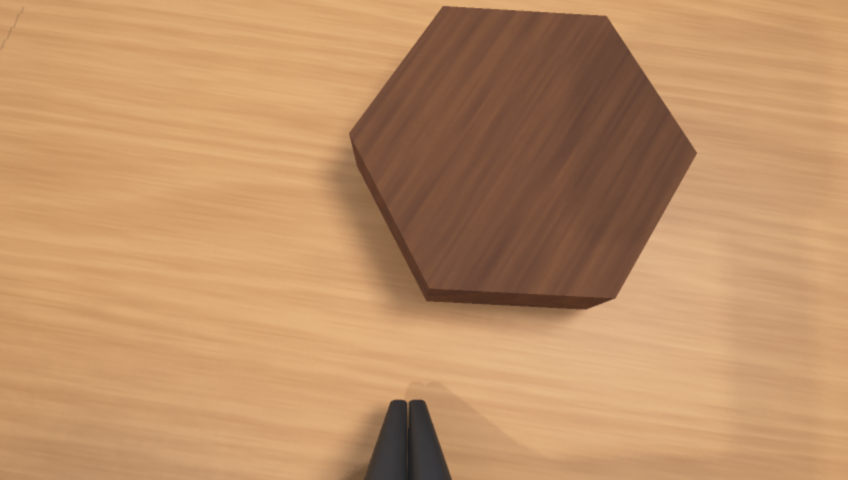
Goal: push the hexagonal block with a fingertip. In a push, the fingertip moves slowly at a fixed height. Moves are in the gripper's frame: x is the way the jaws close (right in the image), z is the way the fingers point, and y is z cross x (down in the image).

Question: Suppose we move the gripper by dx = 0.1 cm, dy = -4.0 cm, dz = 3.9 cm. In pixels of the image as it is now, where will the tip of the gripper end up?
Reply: (413, 180)

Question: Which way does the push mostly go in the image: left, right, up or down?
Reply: up

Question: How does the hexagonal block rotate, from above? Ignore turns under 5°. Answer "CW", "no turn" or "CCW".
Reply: CW
